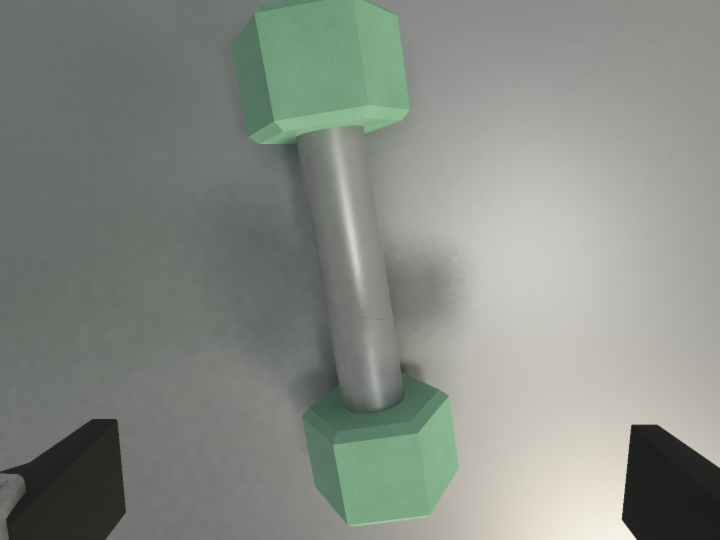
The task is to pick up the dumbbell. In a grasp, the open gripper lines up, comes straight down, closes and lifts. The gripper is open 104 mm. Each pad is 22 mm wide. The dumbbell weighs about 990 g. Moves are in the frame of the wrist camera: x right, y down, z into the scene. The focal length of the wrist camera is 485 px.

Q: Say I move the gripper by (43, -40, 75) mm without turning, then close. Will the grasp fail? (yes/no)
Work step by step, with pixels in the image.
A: Open fingertips: (340, 271) and (629, 272)
Their height above the table: 26 mm
Way in: a finger hits the dumbbell at (338, 246).
Answer: yes

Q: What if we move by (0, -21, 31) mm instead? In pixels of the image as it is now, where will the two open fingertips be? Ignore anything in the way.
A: (178, 342) and (562, 345)

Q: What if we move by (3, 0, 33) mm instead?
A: (189, 419) and (569, 423)
